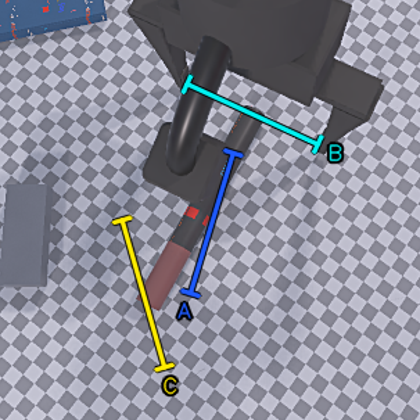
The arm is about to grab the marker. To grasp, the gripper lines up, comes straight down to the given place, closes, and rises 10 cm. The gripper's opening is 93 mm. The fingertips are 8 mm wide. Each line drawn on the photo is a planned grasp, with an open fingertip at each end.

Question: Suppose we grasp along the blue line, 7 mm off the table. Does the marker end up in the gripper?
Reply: No
